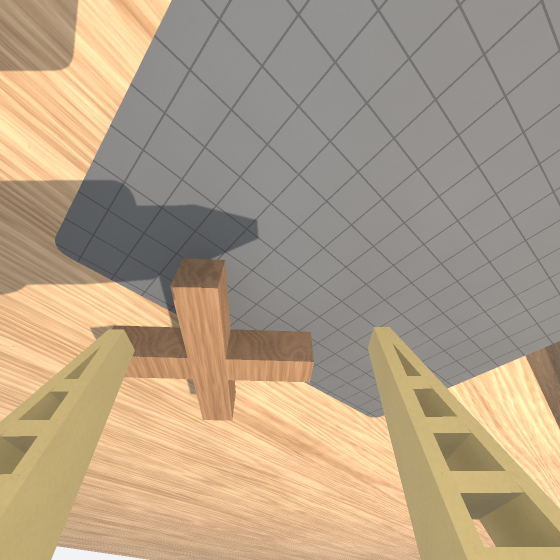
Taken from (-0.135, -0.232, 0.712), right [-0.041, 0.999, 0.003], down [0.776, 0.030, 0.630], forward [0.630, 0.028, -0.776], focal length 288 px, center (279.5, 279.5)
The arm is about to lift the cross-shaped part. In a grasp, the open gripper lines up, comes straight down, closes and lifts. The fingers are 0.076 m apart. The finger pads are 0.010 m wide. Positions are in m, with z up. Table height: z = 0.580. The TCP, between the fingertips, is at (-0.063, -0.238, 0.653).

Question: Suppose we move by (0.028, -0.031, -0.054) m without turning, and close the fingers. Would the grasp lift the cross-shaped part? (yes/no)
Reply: yes
